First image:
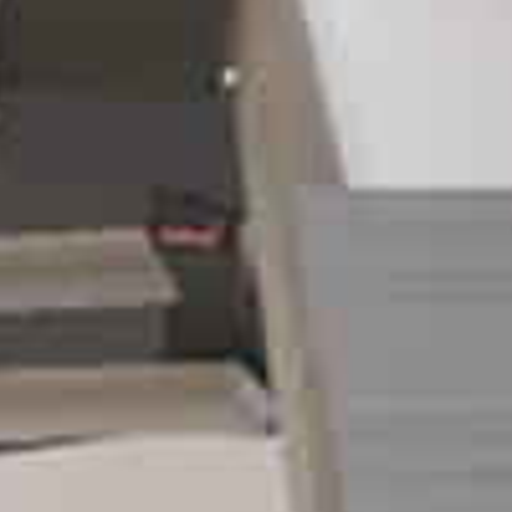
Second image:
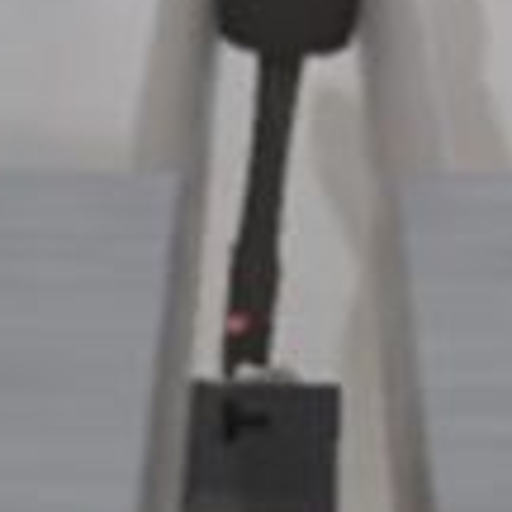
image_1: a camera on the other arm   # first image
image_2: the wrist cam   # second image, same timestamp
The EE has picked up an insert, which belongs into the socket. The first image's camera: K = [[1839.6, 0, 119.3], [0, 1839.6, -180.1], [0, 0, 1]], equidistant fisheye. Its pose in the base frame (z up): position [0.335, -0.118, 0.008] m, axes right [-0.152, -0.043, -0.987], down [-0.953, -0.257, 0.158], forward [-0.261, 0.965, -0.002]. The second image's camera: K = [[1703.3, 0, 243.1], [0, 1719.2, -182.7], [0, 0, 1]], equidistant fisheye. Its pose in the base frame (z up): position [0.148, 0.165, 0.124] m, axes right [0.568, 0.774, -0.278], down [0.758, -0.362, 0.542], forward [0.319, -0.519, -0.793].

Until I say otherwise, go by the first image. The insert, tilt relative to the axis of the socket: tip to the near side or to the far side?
near side

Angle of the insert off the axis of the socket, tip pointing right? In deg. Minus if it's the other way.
-5

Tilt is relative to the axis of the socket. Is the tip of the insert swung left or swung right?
It's swung left.

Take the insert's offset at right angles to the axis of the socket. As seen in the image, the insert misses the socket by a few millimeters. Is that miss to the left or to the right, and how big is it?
To the right, 2.9 mm
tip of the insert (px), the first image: [180, 174]
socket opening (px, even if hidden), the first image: [147, 133]
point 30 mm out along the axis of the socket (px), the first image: [158, 266]
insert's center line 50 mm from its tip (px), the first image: [222, 332]
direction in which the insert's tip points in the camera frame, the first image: [-0.13, -0.56, -0.82]
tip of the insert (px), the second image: [244, 361]
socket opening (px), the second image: [243, 420]
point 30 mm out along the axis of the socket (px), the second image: [239, 263]
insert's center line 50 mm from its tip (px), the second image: [282, 28]
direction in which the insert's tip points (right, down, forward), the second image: [-0.07, 0.84, 0.54]
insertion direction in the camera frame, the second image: [0.02, 0.80, 0.60]
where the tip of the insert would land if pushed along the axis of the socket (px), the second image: [245, 399]
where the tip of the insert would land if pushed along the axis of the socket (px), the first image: [178, 135]

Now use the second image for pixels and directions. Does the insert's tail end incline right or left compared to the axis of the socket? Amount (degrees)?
right, 5°

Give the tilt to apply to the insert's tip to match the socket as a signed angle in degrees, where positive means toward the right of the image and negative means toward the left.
+5°
